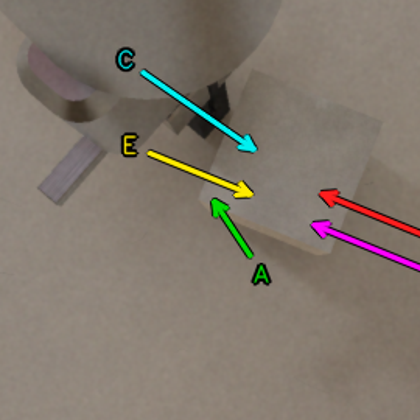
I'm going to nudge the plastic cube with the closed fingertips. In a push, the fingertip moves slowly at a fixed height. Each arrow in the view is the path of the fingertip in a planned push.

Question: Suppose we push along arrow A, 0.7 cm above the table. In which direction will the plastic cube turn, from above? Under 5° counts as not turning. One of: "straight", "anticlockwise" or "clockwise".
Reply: clockwise
